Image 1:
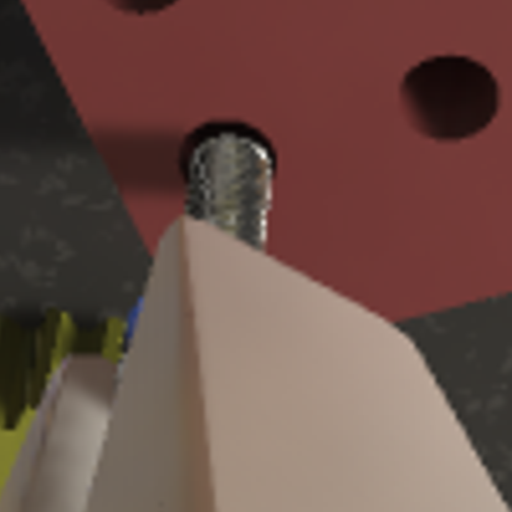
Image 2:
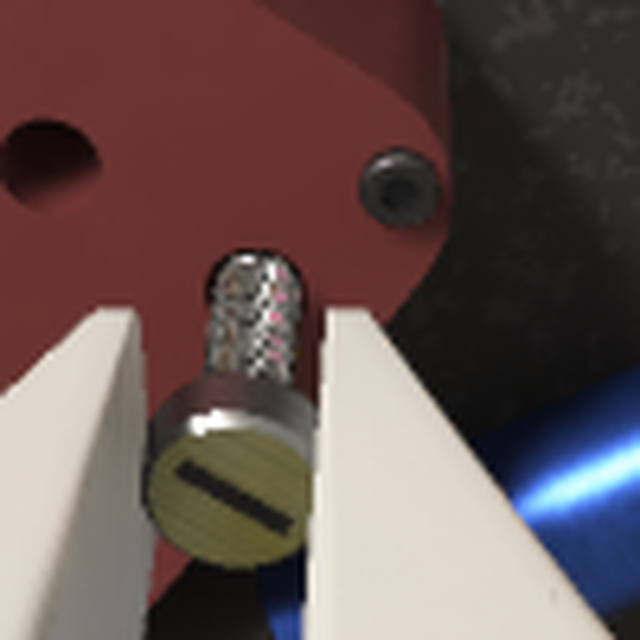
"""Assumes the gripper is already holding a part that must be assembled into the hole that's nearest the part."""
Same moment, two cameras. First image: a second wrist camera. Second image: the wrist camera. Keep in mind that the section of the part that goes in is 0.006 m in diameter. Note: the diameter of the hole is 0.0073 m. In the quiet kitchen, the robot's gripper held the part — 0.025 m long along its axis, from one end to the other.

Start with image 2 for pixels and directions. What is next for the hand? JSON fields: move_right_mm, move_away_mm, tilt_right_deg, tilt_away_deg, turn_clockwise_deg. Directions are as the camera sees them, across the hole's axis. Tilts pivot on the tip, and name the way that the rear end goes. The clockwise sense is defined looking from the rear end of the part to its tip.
{"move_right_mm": -0.1, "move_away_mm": 0.5, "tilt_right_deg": 0, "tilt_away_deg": 0, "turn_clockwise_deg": 0}
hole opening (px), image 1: (227, 160)
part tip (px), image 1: (231, 166)
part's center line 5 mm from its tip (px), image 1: (226, 206)
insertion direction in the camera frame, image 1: [0.00, -0.66, 0.75]
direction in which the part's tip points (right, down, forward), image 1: [0.00, -0.66, 0.75]
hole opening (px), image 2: (256, 293)
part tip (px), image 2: (258, 289)
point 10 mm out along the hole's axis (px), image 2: (247, 369)
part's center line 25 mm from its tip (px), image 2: (234, 494)
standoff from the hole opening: 0 mm
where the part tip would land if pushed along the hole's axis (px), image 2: (258, 287)
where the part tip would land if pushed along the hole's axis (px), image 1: (231, 165)
